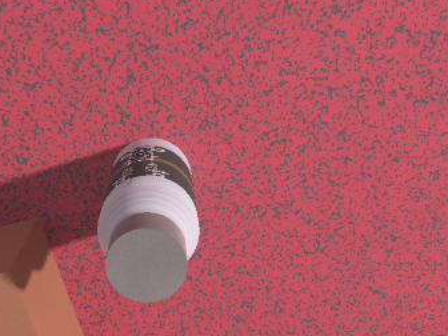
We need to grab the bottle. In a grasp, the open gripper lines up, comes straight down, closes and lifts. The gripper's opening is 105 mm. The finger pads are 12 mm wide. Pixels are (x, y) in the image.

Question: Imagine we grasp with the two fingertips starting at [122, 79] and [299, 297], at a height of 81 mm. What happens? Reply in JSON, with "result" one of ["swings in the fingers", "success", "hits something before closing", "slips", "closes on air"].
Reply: {"result": "closes on air"}
